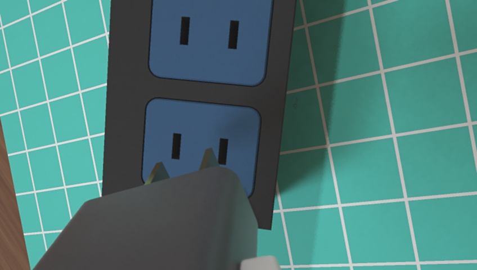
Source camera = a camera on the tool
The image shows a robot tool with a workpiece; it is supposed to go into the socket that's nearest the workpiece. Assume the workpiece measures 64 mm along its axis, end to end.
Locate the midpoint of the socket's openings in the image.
(199, 149)
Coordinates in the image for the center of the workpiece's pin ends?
(189, 165)
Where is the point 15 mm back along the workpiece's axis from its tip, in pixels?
(174, 204)
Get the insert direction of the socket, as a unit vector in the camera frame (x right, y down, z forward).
[0.11, -0.12, 0.99]
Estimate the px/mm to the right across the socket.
3.7
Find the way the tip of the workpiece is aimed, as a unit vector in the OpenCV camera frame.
[0.07, -0.44, 0.90]
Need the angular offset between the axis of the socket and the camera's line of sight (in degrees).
15.7
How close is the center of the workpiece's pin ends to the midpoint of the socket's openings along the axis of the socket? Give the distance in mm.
11 mm
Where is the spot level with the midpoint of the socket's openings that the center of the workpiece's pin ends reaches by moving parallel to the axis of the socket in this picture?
(199, 157)
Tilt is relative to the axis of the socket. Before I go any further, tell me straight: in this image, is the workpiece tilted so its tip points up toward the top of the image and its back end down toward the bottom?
Yes
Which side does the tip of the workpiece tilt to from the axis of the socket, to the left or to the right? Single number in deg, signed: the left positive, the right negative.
+2.0
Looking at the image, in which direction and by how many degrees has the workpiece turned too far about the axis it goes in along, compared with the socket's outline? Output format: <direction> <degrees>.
counterclockwise 23.0
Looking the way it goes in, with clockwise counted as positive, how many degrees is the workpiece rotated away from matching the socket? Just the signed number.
-23.0
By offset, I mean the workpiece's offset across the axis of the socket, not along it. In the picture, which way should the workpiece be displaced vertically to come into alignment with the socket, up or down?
Up
